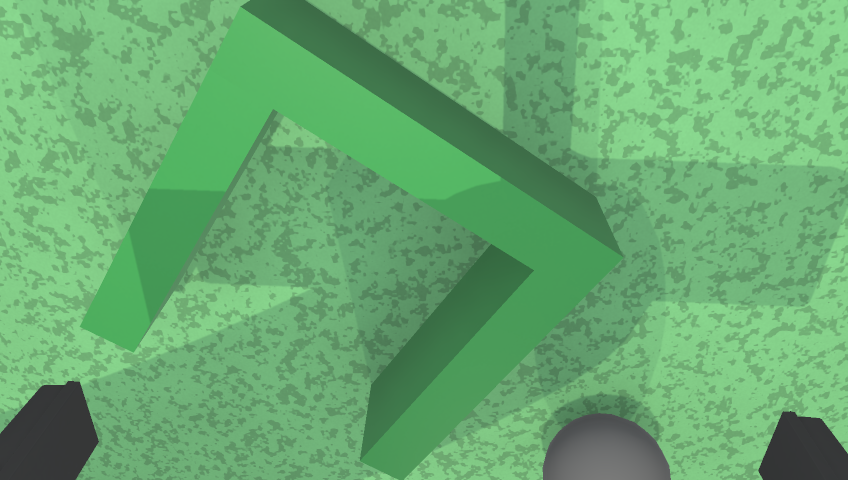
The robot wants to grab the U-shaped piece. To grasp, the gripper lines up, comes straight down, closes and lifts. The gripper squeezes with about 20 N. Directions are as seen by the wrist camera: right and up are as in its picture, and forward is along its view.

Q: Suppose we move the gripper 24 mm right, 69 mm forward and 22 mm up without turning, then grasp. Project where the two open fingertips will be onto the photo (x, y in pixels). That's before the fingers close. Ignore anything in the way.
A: [323, 254] and [718, 269]

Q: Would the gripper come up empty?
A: No
